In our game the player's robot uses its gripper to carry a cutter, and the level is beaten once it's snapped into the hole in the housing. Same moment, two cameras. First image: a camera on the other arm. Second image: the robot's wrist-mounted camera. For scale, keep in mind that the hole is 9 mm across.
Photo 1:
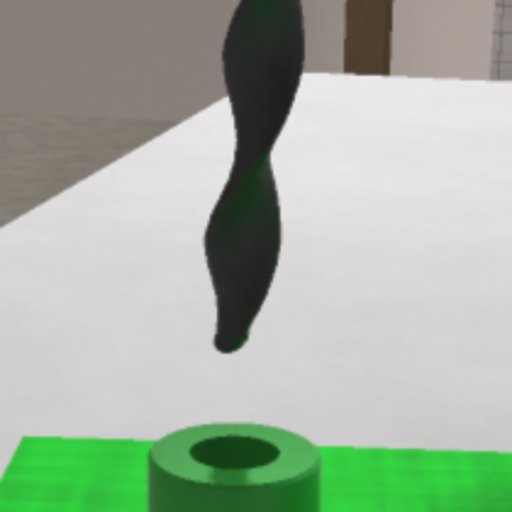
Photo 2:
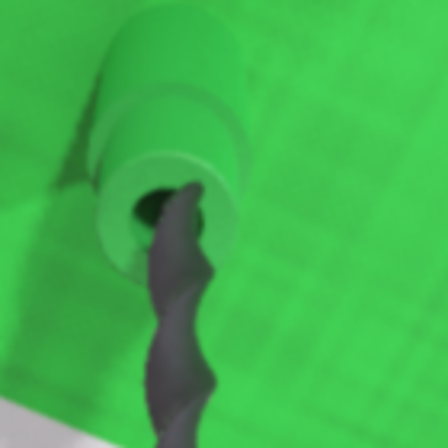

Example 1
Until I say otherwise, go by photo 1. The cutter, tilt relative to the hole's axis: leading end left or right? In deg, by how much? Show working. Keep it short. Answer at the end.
Leading end at (231, 336)
30 mm back along its center line: (263, 50)
If it were straight, that would be at (235, 34)
The difference has a component of 28.6 px right
At about 10.74 px/mm, that's 28.6 / 10.74 = 2.7 mm
Its tail end leans asin(2.7 / 30) = 5° that way, so its leading end points left
So: Left, 5 deg

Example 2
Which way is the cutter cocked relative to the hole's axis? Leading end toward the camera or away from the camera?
Away

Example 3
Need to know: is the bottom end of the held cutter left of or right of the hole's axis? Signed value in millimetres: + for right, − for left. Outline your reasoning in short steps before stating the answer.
Leading end at (231, 336), hole at (234, 452)
Gap along the axis ≈ 10.1 mm
Pushed straight in, it lands at (230, 429)
Its miss has a component of 4.1 px left
Scale that way ≈ 9.88 px/mm
Offset = 4.1 / 9.88 = 0.4 mm
So: -0.4

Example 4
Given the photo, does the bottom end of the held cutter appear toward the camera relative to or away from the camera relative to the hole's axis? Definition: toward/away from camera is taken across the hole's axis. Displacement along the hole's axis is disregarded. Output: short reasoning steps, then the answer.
Photo 1: leading end at (231, 336), hole at (234, 452)
Photo 2: leading end at (181, 205), hole at (166, 223)
Let g be the gap along the axis, d the offset away from photo 1's camera, and s the offset to the right in photo 1
s ≈ -0.4 mm
In photo 1 it looks 11.7 mm out along the axis: 0.93 g + 0.37 d = 11.7
In photo 2 it looks -2.1 mm out along the axis: 0.35 g - 0.89 d + 0.3 s = -2.1
Solving: g = 10.1 mm, d = 6.2 mm
So: Away
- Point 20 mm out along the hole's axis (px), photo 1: (236, 257)
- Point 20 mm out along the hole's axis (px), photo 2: (163, 288)
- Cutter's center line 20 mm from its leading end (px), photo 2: (181, 310)
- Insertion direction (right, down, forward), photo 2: [0.01, -0.54, 0.84]
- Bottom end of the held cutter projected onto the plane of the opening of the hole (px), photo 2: (182, 175)

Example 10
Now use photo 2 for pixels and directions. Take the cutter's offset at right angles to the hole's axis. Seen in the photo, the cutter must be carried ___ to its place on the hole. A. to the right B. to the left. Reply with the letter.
B

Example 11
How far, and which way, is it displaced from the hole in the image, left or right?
1.7 mm right

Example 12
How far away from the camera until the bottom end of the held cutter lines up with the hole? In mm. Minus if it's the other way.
6.0
